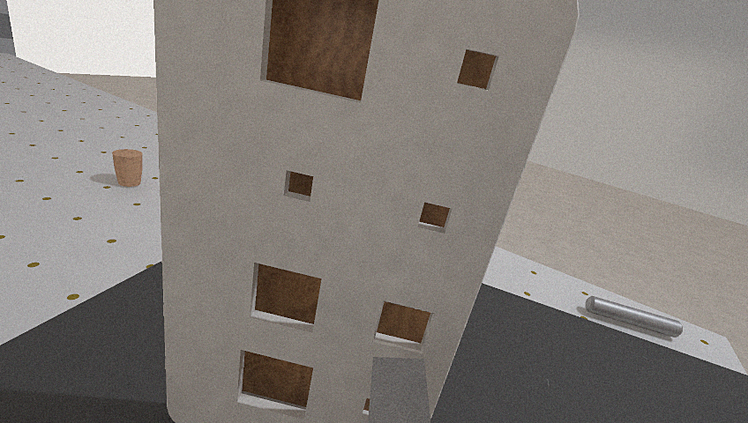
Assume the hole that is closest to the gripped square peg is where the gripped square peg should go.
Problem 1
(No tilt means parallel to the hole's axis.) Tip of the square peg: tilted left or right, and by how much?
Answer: Left by 4.0°

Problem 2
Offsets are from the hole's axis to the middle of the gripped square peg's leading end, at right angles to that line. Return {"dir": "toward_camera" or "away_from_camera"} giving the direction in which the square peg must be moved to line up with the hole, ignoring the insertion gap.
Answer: {"dir": "toward_camera"}

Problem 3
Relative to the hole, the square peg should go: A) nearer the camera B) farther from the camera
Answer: A

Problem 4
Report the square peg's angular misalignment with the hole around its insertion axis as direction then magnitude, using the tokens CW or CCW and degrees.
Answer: CCW 11.5

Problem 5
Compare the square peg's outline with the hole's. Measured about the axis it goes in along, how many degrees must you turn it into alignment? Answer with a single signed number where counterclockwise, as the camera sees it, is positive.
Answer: -11.5 degrees
